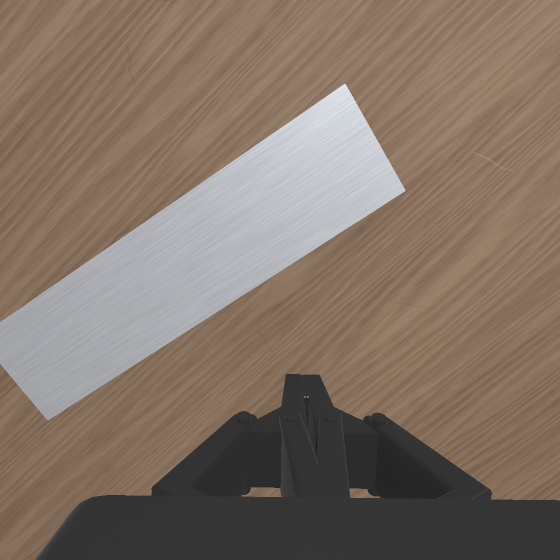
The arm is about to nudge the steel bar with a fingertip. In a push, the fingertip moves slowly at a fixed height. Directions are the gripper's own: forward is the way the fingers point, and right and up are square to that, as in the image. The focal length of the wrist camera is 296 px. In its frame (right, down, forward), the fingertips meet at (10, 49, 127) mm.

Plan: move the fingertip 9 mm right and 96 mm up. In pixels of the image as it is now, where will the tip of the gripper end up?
(331, 160)

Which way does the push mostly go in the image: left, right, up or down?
up

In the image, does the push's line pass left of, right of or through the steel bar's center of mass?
Right of it

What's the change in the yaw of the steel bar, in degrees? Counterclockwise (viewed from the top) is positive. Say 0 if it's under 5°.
20

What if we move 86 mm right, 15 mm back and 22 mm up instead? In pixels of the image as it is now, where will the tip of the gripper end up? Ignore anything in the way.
(538, 364)
